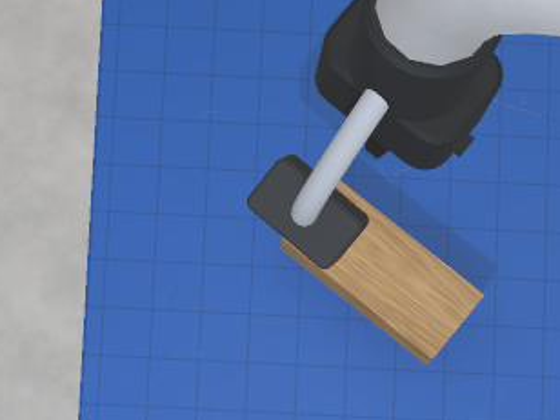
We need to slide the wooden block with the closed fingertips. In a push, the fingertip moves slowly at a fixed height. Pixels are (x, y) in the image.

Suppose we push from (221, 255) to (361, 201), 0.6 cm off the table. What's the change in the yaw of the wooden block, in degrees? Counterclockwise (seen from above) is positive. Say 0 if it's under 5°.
-32
